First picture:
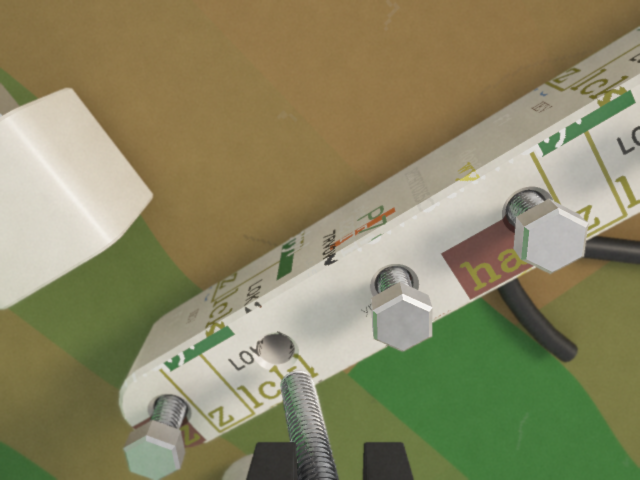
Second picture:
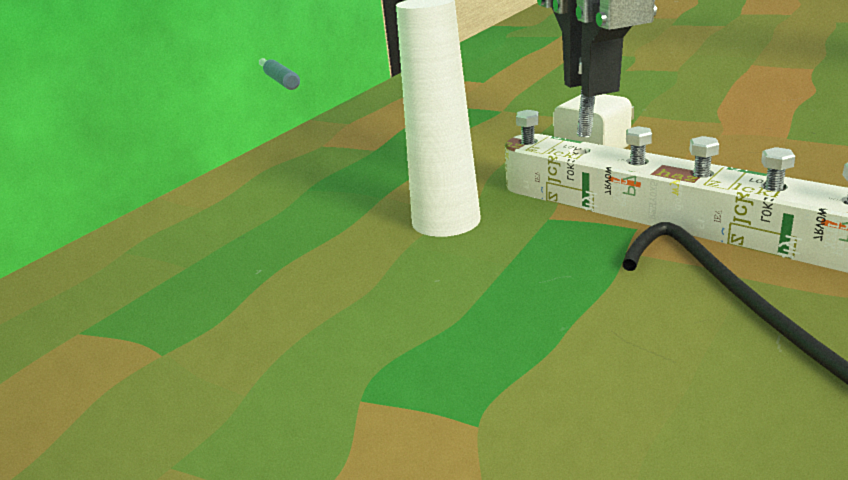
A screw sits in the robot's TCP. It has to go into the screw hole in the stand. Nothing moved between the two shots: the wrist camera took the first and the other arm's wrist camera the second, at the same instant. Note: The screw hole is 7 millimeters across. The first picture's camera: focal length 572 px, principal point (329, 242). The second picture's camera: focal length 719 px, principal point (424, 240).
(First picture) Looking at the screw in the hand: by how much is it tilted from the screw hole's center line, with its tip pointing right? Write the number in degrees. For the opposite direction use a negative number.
-11
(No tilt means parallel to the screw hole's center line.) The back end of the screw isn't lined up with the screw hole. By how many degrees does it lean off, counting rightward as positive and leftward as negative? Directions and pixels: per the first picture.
+11°
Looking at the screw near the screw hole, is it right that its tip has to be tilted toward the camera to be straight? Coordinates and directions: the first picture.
Yes
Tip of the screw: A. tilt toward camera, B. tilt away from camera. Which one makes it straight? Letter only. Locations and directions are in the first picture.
A
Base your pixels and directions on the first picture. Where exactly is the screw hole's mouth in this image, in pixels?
(275, 351)
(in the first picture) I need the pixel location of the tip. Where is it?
(296, 383)
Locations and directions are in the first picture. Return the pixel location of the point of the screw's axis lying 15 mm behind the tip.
(310, 445)
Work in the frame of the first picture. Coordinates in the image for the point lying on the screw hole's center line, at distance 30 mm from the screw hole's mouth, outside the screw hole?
(257, 477)
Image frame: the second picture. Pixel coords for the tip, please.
(583, 134)
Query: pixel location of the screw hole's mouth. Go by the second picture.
(579, 150)
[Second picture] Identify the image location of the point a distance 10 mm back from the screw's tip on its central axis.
(586, 112)
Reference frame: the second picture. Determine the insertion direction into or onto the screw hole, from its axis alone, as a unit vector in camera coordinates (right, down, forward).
[0.10, 0.88, 0.47]
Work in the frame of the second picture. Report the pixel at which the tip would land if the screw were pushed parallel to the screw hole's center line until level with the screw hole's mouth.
(583, 154)
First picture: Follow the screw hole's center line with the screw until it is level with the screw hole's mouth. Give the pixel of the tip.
(299, 353)
